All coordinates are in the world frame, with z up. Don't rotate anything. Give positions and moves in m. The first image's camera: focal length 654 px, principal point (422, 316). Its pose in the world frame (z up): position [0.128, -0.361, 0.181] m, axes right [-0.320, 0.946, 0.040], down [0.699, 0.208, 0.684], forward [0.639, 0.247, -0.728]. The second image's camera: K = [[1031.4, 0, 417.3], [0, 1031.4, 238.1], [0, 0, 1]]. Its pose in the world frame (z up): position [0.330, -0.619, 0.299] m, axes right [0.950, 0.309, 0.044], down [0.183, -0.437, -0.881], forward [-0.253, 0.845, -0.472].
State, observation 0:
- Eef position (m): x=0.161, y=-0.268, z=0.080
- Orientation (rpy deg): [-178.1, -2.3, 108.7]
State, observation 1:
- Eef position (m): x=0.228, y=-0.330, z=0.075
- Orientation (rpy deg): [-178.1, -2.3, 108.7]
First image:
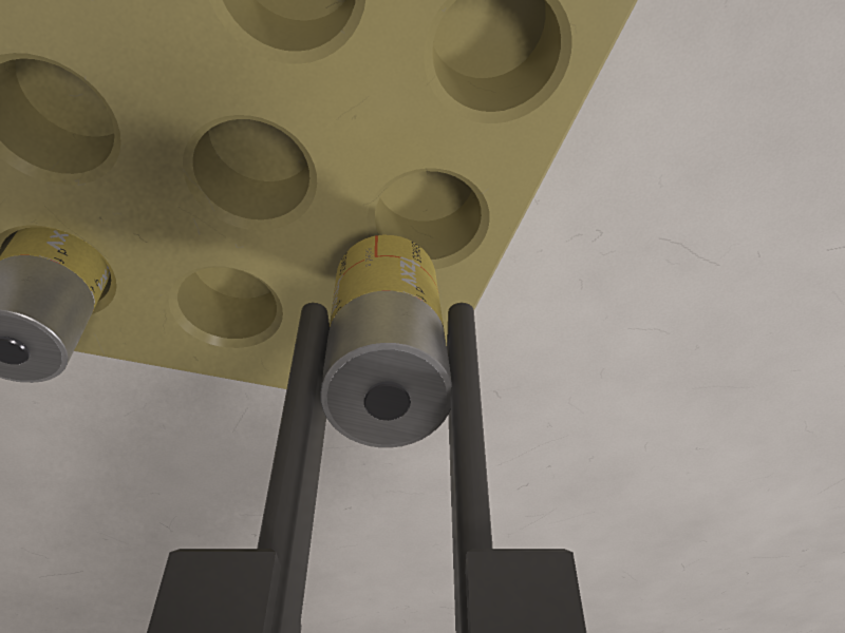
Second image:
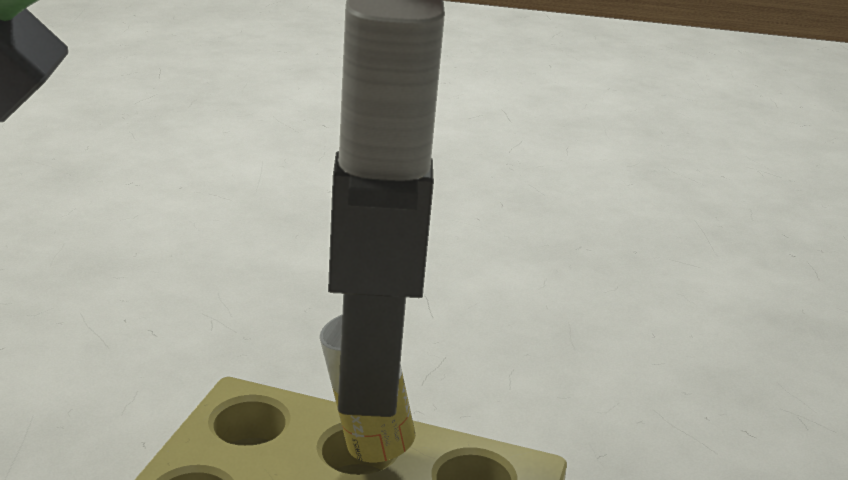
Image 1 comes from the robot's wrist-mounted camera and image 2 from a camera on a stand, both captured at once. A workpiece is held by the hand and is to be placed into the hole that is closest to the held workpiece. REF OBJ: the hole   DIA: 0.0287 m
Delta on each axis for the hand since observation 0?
x=0.067, y=-0.062, z=-0.005
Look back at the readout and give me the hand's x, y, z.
x=0.228, y=-0.330, z=0.075
